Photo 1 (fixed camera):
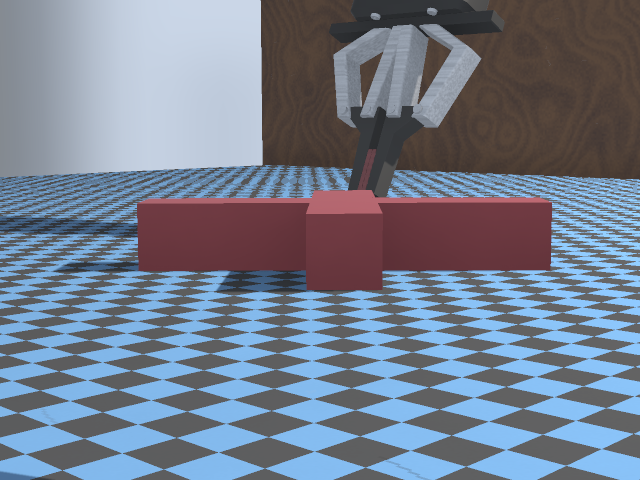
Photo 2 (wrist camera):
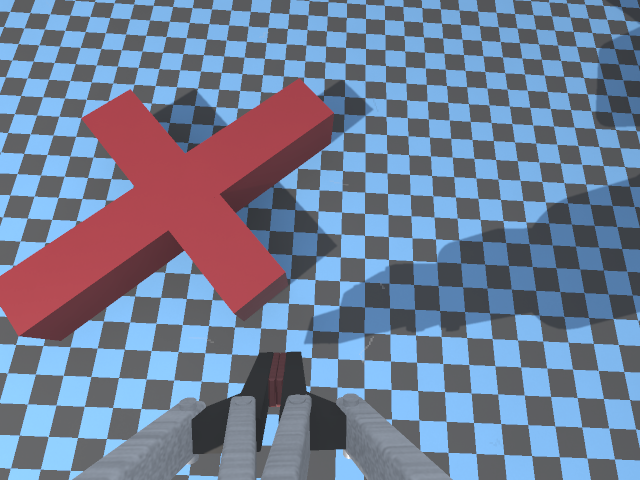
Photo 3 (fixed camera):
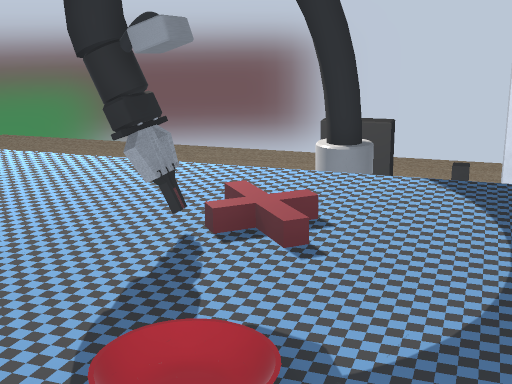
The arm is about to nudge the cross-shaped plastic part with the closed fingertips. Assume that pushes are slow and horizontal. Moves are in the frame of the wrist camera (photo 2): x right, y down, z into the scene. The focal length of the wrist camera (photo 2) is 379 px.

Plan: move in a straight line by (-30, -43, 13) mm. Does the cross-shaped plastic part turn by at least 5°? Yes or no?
No

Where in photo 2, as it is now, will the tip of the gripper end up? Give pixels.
(213, 252)

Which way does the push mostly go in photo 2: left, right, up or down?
up

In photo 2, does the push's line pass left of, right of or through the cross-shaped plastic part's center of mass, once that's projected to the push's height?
Through it
